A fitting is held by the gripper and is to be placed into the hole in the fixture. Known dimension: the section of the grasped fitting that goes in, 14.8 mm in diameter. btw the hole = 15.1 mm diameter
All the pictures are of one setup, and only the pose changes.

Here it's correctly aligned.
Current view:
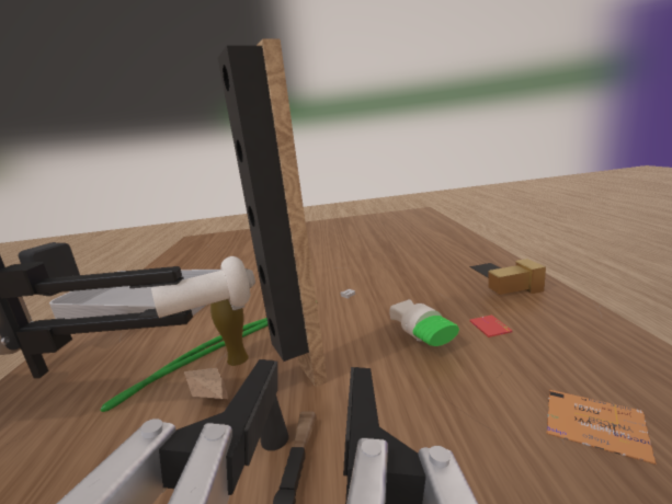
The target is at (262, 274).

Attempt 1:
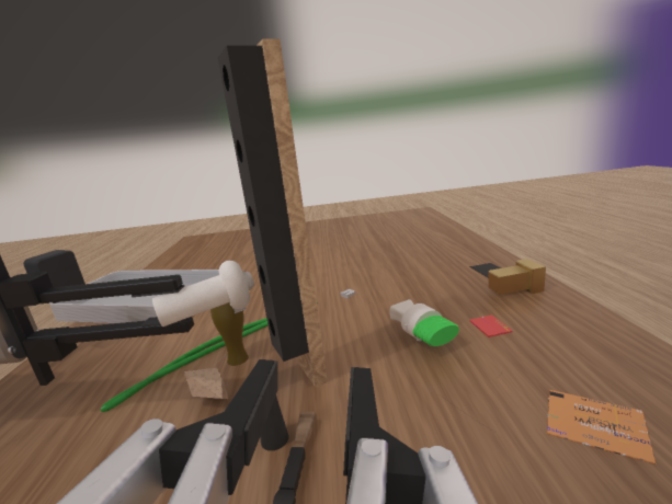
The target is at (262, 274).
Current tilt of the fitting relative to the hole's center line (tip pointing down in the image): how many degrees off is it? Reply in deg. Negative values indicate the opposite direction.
-5
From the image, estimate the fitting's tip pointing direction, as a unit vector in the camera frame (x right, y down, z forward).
[0.87, -0.32, 0.37]

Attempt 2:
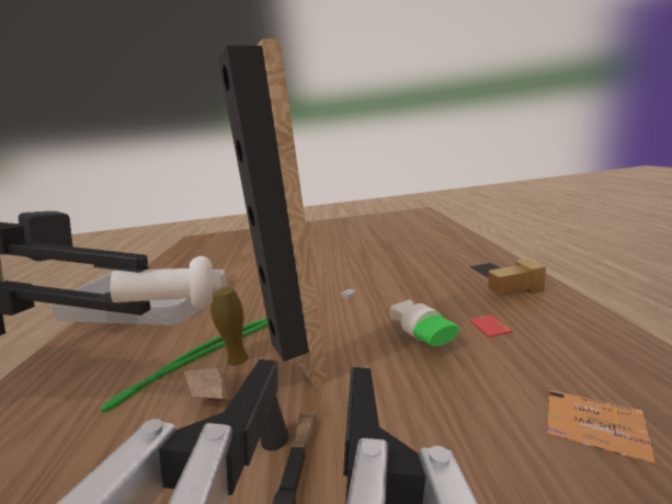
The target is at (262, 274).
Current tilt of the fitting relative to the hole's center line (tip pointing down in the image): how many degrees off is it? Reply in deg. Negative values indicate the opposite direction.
13
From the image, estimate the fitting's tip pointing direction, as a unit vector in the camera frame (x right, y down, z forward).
[0.94, -0.02, 0.35]

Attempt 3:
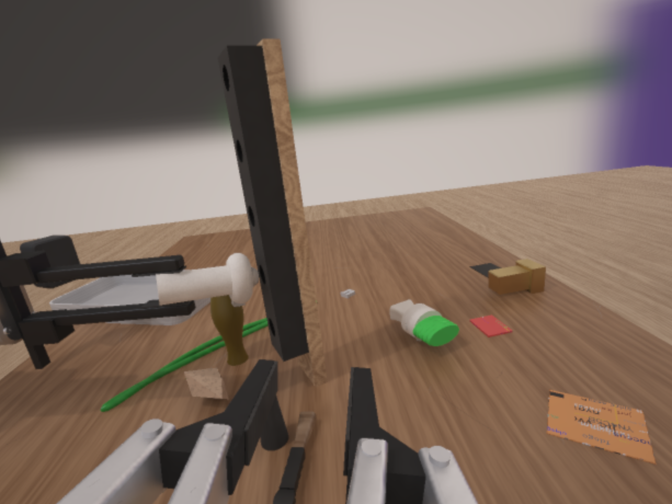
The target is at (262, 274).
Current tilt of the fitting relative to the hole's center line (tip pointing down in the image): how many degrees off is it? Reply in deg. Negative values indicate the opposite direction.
7
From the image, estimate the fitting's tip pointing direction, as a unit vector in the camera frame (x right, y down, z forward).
[0.89, -0.11, 0.44]

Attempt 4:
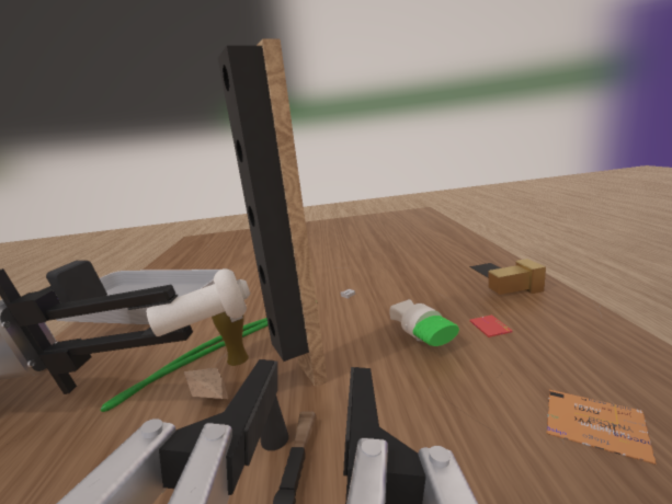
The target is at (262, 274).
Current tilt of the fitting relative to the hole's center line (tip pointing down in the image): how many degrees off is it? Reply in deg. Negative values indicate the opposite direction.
-5
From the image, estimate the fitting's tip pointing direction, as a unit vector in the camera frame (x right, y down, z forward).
[0.90, -0.34, 0.27]

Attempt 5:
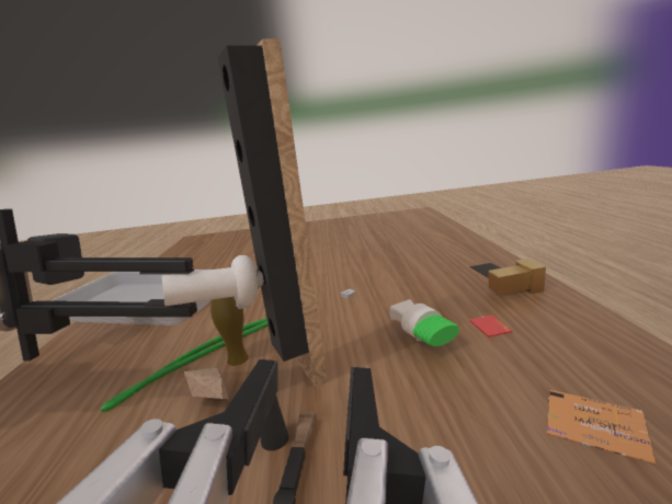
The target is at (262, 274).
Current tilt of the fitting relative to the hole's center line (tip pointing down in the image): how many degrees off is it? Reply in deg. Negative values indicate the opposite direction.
8
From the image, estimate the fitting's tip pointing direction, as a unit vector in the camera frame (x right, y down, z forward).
[0.90, -0.10, 0.43]

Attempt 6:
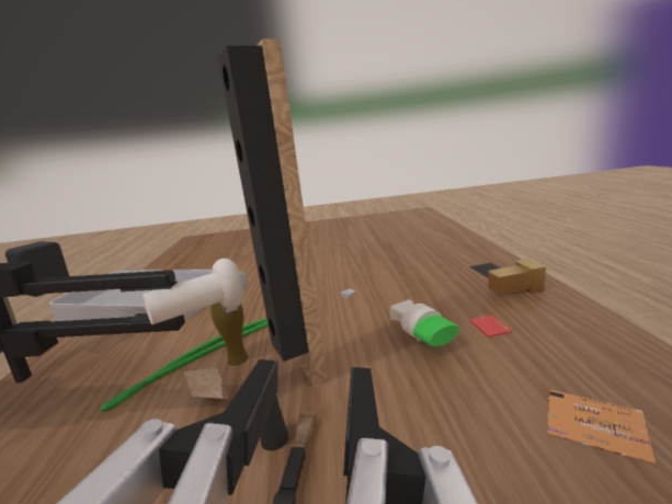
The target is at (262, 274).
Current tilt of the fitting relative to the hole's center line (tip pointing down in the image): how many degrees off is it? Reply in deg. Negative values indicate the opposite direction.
-3
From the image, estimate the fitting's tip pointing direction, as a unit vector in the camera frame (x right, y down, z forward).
[0.80, -0.26, 0.54]

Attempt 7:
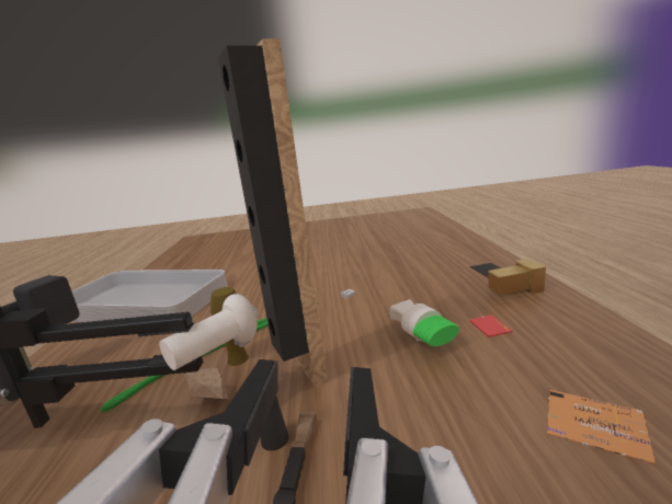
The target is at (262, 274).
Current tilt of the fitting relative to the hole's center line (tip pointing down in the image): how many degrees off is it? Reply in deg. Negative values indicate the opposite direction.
-9
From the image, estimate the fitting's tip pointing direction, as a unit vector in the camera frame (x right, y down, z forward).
[0.66, -0.31, 0.68]
